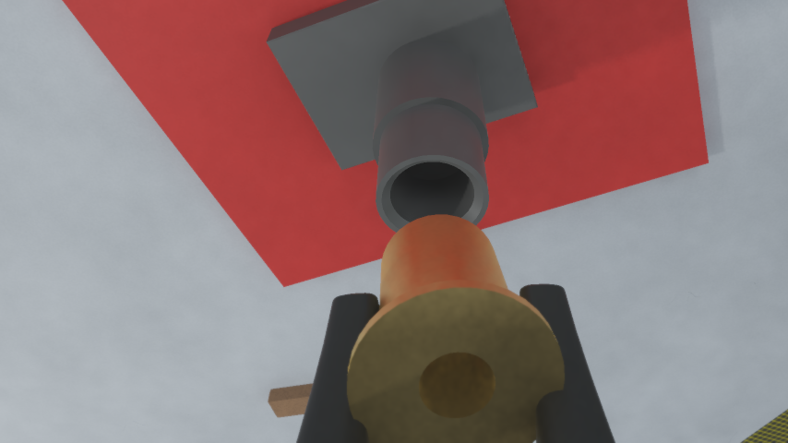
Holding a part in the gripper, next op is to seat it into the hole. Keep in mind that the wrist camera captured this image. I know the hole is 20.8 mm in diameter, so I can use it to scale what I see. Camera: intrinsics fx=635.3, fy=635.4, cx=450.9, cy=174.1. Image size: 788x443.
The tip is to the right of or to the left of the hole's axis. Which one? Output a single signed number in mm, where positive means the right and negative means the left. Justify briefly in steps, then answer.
Tip at (439, 268), hole at (432, 200)
Gap along the axis ≈ 40.3 mm
Pushed straight in, it lands at (434, 139)
Its miss has a component of 3.6 px to the right
Scale that way ≈ 4.25 px/mm
Offset = 3.6 / 4.25 = 0.8 mm
=> 0.8
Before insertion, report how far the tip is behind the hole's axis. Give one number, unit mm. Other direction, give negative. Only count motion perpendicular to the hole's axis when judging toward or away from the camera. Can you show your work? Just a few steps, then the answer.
Tip at (439, 268), hole at (432, 200)
Gap along the axis ≈ 40.3 mm
Pushed straight in, it lands at (434, 139)
Its miss has a component of 61.1 px toward the viewer
Scale that way ≈ 3.38 px/mm
Offset = 61.1 / 3.38 = 18.1 mm
=> -18.1
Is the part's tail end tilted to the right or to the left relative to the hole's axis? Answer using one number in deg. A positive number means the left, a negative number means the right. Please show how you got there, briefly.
Tip at (439, 268)
30 mm back along its center line: (454, 368)
If it were straight, that would be at (445, 425)
The difference has a component of 10.9 px to the right
At about 7.38 px/mm, that's 10.9 / 7.38 = 1.5 mm
Its tail end leans asin(1.5 / 30) = 3° that way, so its tip points to the left
=> -3
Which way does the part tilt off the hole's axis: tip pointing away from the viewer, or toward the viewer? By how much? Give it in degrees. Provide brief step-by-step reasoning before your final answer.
If it were straight, the part would be seen about 46° from end-on
It's seen about 26° from end-on
Its tail end leans 46 - 26 = 20° toward the viewer, so its tip points away from the viewer
=> 20° away
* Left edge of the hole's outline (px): (390, 202)
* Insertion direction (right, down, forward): [-0.04, -0.61, 0.79]
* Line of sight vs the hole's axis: 40°
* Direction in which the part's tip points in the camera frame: [-0.09, -0.30, 0.95]
